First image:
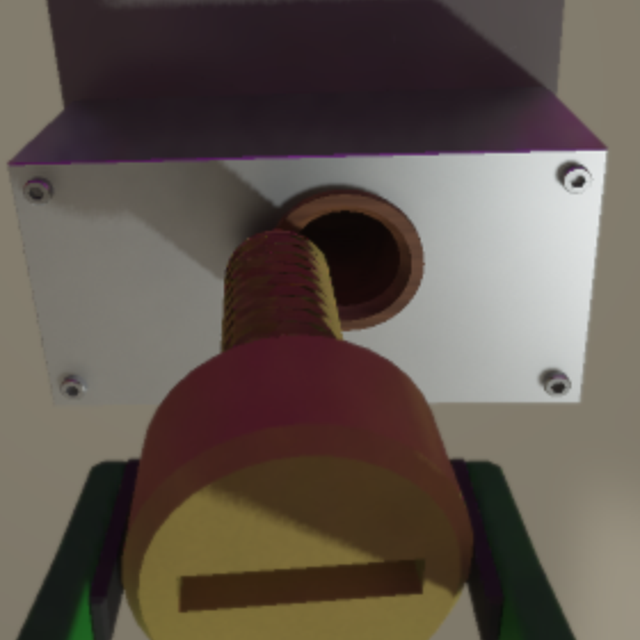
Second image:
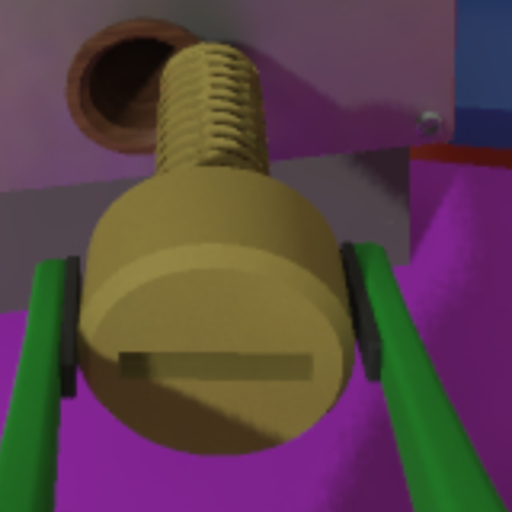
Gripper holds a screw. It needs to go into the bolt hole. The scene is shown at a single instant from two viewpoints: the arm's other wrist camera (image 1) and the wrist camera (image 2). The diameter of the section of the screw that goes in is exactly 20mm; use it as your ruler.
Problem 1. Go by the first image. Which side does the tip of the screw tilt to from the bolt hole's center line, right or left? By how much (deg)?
6° left
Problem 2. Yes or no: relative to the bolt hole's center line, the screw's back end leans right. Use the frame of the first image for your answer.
yes
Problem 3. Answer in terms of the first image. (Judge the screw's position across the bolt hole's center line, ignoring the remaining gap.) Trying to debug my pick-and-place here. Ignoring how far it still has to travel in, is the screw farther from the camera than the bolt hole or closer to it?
Farther
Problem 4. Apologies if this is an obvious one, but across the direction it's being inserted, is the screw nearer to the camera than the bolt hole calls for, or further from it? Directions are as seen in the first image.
further
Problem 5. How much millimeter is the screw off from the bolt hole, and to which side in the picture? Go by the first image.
13.1 mm to the left
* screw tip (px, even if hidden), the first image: (276, 274)
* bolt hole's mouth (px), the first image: (345, 265)
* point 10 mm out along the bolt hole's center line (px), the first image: (347, 297)
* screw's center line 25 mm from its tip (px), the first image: (283, 363)
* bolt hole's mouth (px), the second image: (143, 91)
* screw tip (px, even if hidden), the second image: (210, 83)
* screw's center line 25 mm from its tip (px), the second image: (212, 178)
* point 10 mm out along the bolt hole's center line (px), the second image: (145, 124)
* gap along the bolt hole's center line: 1.2 mm
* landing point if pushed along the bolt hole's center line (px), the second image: (209, 80)
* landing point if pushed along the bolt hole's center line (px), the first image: (276, 270)
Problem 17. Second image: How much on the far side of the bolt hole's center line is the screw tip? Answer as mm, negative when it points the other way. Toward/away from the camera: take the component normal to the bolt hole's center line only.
-0.2
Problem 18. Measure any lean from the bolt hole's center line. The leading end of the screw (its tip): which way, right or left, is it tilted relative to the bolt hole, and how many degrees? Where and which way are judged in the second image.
Right, 7°
